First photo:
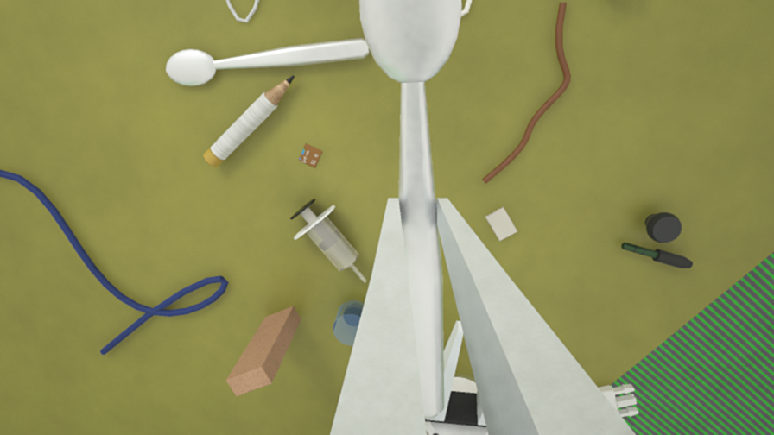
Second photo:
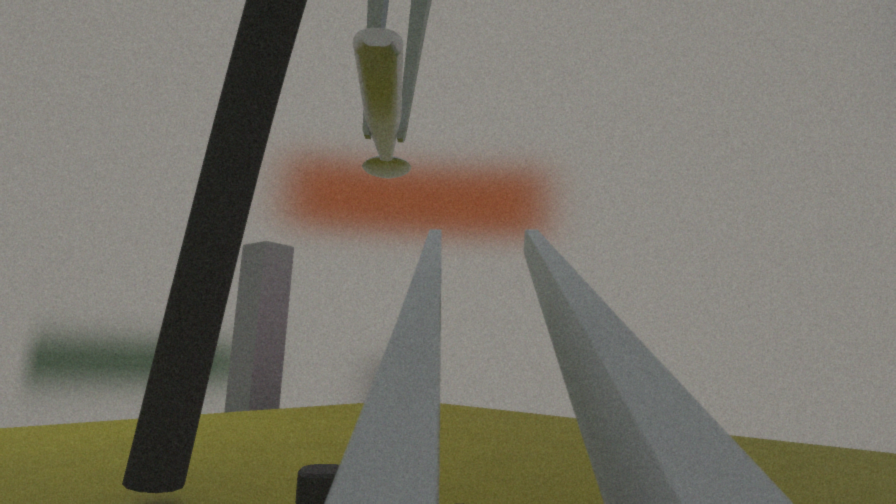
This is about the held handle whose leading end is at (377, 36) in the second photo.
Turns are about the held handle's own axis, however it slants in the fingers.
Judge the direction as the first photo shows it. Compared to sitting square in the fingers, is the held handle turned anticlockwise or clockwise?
clockwise
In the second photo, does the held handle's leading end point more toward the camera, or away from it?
toward
